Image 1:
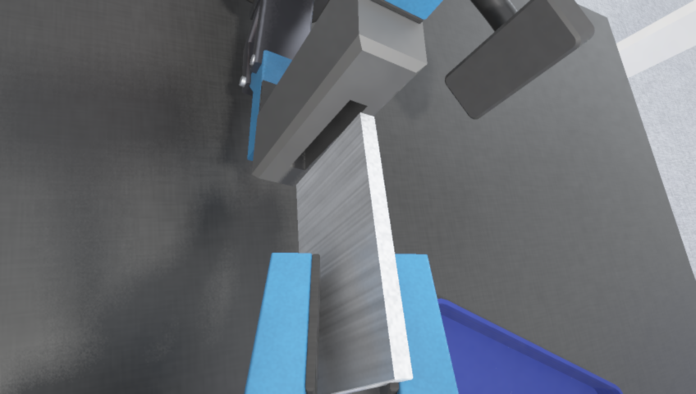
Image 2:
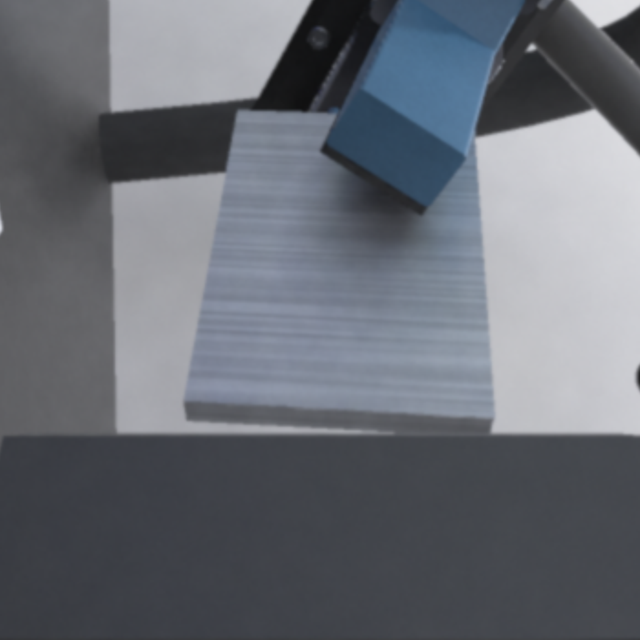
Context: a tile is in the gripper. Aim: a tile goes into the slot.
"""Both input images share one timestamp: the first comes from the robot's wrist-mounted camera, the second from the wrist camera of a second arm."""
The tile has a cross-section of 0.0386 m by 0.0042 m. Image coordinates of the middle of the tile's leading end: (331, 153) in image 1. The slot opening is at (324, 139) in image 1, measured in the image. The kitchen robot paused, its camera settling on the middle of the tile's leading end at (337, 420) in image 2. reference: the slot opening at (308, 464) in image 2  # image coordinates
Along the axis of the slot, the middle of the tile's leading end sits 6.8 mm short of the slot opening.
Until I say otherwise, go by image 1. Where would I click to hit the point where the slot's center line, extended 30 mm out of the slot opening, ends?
(322, 234)
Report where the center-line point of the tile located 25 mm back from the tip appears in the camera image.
(337, 234)
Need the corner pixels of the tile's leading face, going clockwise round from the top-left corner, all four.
(360, 111), (374, 116), (308, 186), (296, 184)
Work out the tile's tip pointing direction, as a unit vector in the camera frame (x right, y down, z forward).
[-0.09, -0.88, 0.47]
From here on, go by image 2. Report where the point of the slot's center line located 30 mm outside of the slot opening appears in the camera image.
(305, 297)
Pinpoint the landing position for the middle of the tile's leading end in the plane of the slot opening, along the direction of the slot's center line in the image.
(339, 463)
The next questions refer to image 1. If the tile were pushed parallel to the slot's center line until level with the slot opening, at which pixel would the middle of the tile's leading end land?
(331, 133)
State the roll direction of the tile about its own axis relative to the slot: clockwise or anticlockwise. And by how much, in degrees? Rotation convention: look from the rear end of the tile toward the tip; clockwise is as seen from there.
1° clockwise
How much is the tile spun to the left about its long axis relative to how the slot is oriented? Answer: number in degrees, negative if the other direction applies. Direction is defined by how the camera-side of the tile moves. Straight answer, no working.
-1
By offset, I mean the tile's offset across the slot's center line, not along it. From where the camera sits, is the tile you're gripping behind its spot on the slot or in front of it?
In front
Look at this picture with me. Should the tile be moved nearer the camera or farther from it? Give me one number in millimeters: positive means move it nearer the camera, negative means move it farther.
-3 mm
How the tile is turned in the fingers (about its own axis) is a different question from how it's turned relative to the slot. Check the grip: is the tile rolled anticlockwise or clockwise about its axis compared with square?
clockwise
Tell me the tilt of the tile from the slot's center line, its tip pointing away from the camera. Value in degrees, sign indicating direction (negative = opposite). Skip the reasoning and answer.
3
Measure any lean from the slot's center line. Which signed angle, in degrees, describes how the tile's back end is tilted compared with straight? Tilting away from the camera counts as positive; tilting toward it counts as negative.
-3°
